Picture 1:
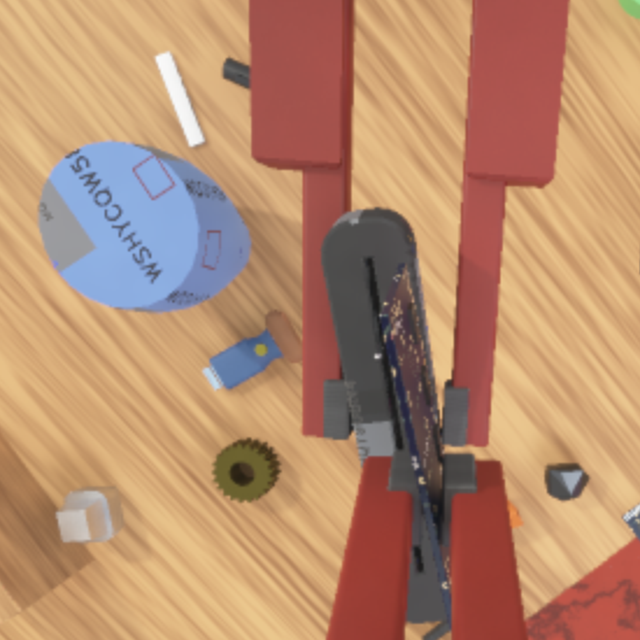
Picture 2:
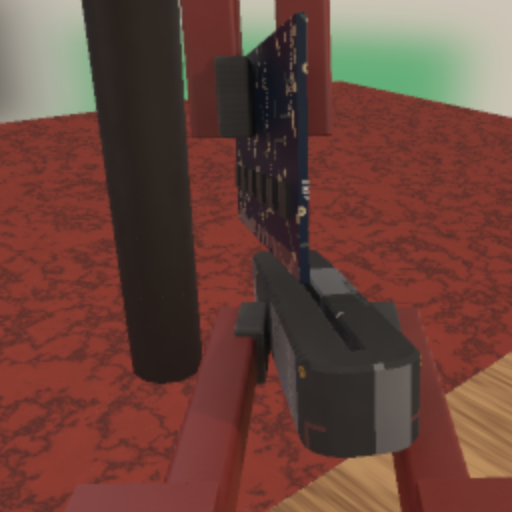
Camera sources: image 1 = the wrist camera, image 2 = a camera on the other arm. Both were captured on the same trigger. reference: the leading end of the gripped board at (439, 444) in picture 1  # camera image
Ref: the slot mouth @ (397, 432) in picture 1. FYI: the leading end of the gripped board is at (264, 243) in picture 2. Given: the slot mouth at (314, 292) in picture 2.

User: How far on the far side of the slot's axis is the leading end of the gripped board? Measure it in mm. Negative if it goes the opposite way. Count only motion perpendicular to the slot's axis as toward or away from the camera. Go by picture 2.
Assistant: -2.3
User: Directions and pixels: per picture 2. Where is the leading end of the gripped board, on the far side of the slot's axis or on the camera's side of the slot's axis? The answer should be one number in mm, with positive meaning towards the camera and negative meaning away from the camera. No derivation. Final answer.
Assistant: 2.3
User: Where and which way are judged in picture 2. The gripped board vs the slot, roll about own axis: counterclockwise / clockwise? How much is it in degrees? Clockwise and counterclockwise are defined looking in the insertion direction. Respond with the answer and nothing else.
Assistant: counterclockwise, 3 degrees
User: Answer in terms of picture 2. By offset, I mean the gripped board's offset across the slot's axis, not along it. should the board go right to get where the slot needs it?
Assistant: yes
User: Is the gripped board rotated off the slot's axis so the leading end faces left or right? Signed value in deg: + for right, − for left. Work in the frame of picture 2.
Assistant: -2
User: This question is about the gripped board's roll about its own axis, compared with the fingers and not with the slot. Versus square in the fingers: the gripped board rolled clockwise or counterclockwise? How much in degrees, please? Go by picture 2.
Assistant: counterclockwise, 12 degrees
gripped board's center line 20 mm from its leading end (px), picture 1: (436, 482)
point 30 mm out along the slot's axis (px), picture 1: (389, 486)
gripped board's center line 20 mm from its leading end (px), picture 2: (262, 152)
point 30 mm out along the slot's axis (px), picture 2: (310, 162)
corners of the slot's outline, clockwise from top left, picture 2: (287, 260), (294, 259), (359, 345), (349, 346)
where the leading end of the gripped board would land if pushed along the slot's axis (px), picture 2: (267, 296)
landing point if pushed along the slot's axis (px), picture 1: (439, 424)
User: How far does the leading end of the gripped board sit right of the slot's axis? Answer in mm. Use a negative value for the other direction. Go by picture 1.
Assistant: 10.8
